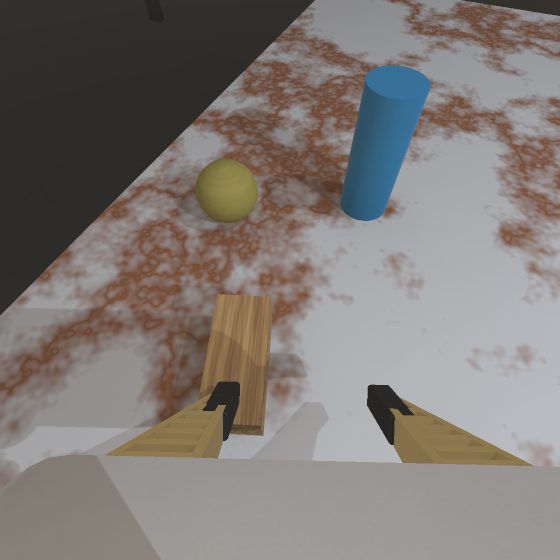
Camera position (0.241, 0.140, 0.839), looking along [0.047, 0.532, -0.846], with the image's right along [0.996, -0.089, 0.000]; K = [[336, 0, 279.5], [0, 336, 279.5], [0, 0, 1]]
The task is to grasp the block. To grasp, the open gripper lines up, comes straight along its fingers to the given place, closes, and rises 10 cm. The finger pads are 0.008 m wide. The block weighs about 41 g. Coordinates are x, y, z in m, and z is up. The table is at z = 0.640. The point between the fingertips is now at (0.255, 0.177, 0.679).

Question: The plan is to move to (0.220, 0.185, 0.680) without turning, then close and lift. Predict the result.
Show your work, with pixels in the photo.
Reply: Open fingertips: (164, 382) and (290, 384)
Their height above the table: 0.040 m
Way in: clear.
Between the pads: nothing. They close 0.007 m short of it.
Answer: The fingers miss it, and close on air.

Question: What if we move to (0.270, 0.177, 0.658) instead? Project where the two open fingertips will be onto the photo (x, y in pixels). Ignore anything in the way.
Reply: (272, 400) and (386, 402)

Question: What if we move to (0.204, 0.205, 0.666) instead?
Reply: (146, 354) and (256, 356)

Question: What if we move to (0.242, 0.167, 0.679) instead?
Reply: (211, 417) and (343, 420)

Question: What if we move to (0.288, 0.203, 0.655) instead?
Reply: (301, 350) and (404, 352)
